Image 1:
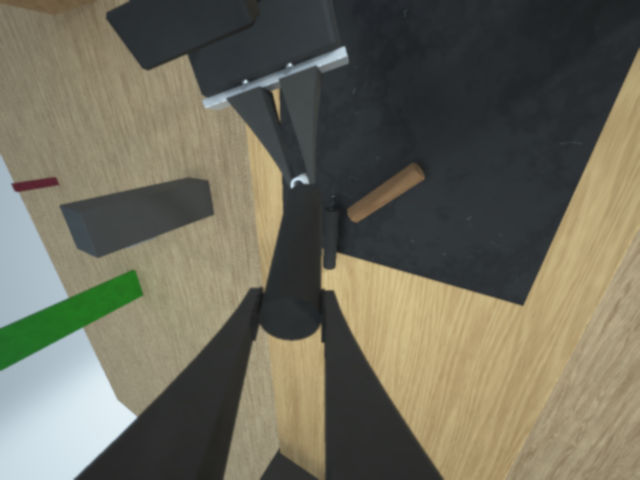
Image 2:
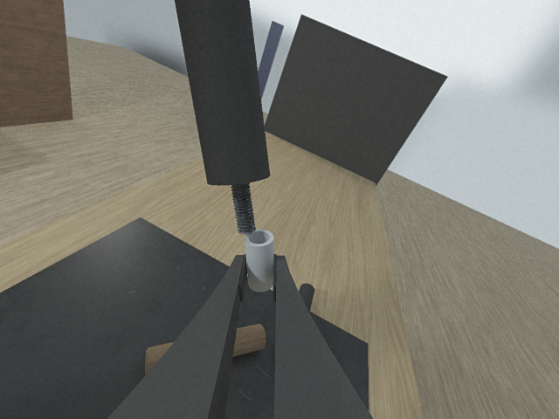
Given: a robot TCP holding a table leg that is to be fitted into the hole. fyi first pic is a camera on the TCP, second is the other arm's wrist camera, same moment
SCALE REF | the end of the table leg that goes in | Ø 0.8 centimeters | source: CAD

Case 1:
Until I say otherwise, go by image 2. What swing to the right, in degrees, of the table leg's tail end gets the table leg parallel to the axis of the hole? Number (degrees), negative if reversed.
4

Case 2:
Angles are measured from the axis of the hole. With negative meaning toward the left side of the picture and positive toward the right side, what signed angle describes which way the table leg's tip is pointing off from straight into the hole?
+4°

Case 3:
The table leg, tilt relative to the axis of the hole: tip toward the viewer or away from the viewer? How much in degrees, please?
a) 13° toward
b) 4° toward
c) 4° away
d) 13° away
a

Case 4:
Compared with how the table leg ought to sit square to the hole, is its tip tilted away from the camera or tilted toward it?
Toward it

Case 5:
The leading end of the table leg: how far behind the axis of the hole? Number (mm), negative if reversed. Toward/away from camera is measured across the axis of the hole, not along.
4.0

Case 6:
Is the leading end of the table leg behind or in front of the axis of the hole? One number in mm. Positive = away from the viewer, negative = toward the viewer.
4.0

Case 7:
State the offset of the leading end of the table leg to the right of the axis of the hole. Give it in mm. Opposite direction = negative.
-5.0

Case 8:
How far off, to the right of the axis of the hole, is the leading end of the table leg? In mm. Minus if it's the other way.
-5.0
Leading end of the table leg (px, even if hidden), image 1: (305, 188)
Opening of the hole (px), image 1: (298, 185)
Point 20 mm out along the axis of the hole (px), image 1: (291, 190)
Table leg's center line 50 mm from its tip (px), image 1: (302, 218)
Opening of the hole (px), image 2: (259, 237)
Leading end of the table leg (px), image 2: (246, 230)
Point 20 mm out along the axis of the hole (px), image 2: (257, 194)
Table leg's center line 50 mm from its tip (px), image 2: (228, 104)
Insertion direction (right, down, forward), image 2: [-0.01, 0.87, 0.50]
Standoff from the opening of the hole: 1.0 mm
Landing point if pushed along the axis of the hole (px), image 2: (247, 232)
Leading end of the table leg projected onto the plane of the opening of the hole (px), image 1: (306, 188)
